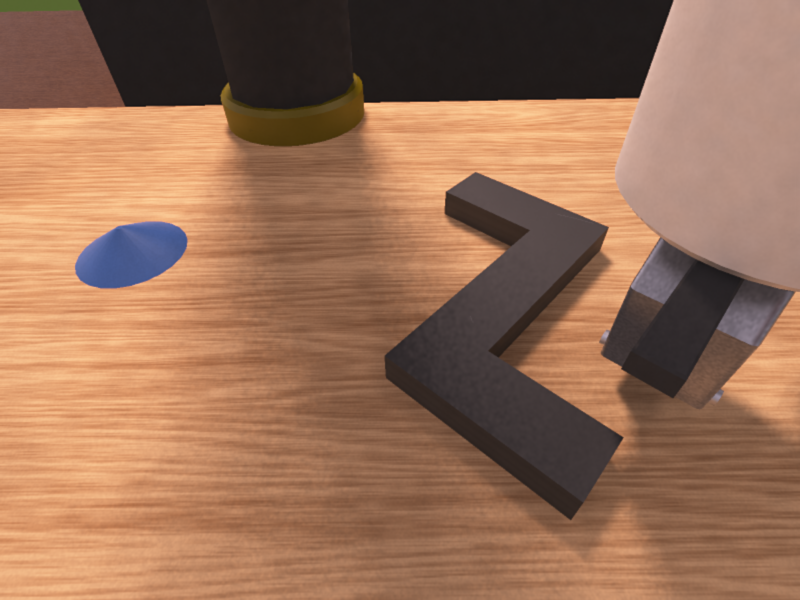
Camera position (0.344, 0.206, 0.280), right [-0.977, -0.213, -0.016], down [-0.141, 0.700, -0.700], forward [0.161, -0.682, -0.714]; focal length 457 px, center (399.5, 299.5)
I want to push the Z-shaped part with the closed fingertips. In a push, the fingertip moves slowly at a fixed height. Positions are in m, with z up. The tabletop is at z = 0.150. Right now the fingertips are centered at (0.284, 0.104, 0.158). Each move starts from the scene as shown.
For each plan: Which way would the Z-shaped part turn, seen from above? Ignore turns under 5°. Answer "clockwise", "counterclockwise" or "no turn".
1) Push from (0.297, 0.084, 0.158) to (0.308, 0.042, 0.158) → counterclockwise
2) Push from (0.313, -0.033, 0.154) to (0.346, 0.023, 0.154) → counterclockwise
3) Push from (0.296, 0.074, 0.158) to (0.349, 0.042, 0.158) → counterclockwise
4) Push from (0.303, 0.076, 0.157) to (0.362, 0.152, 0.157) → clockwise
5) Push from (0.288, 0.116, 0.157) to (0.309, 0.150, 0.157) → clockwise
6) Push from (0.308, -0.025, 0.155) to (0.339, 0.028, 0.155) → counterclockwise
